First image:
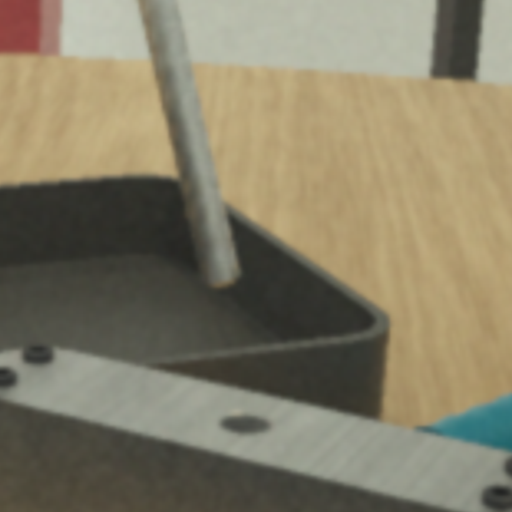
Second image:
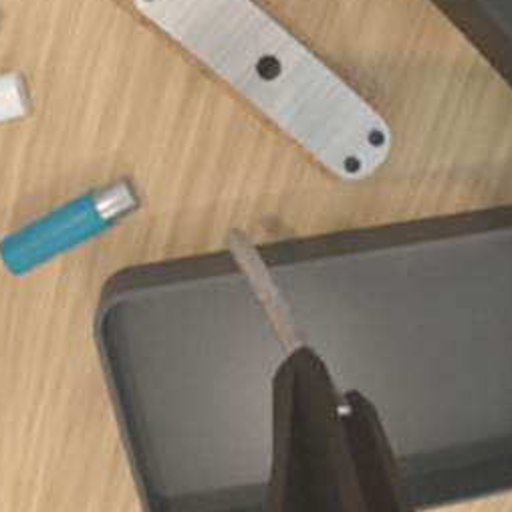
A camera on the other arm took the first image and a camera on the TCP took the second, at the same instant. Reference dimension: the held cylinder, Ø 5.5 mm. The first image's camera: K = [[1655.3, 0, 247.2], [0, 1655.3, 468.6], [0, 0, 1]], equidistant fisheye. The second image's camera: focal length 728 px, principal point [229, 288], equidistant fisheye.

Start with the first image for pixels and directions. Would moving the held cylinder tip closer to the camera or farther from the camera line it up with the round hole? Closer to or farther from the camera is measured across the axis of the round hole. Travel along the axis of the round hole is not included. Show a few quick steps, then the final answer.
Tip at [222, 283], round hole at [245, 422]
Gap along the axis ≈ 2.8 mm
Pushed straight in, it lands at [221, 301]
Its miss has a component of 118.1 px farther from the camera
Scale that way ≈ 2.78 px/mm
Offset = 118.1 / 2.78 = 42.5 mm
Answer: closer
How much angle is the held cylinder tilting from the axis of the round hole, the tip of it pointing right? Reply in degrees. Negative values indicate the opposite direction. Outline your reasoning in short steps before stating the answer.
Tip at [222, 283]
30 mm back along its center line: [175, 82]
If it were straight, that would be at [233, 81]
The difference has a component of 58.3 px left
At about 7.14 px/mm, that's 58.3 / 7.14 = 8.2 mm
Its tail end leans asin(8.2 / 30) = 16° that way, so its tip points right
Answer: 16
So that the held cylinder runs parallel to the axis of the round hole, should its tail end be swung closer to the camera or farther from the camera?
closer
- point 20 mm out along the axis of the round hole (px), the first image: [254, 266]
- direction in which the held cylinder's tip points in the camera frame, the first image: [0.22, 0.93, 0.30]
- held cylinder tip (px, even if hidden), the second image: [234, 235]
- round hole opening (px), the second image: [269, 68]
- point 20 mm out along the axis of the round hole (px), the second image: [279, 78]
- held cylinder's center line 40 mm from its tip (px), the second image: [289, 331]
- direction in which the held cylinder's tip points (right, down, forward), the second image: [-0.29, -0.56, 0.78]
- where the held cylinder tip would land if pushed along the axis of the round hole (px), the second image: [233, 231]
